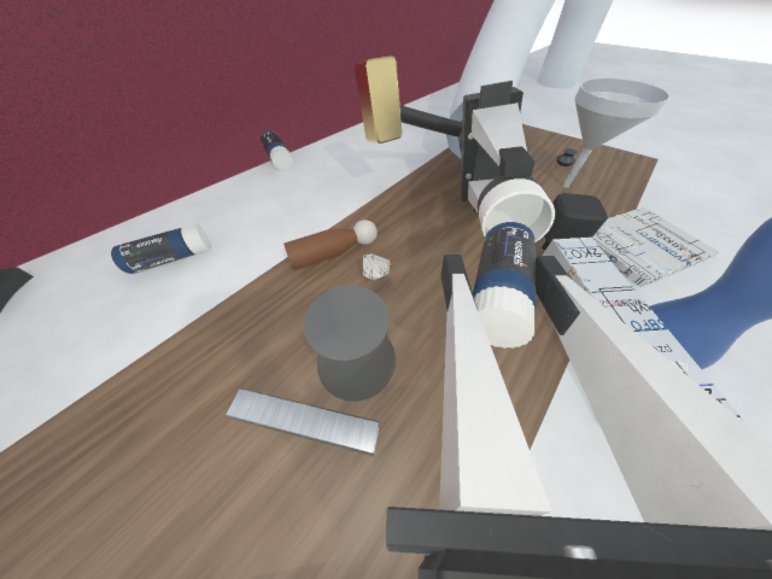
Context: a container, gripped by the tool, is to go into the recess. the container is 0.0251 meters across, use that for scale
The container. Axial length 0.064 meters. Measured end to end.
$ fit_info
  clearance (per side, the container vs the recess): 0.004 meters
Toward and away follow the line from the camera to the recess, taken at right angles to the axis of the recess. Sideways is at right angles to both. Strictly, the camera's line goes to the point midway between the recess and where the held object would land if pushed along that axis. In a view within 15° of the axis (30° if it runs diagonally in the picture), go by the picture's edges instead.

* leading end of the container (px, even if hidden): (508, 240)
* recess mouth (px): (517, 223)
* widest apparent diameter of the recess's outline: 70 px
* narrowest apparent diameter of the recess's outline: 51 px
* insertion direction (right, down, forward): [0.16, -0.67, 0.73]
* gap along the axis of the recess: 4 mm
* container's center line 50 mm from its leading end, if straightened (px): (532, 306)
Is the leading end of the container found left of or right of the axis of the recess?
left
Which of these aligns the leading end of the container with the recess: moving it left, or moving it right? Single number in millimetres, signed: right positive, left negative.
7
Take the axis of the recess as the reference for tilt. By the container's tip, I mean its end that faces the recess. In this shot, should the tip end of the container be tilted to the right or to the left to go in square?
It should be tilted to the left.
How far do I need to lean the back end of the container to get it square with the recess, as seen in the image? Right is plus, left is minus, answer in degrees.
12°
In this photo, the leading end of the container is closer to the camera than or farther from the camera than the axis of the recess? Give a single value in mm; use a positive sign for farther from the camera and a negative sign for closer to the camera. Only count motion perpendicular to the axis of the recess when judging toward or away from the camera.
6
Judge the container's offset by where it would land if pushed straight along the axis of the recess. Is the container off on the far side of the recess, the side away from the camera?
Yes
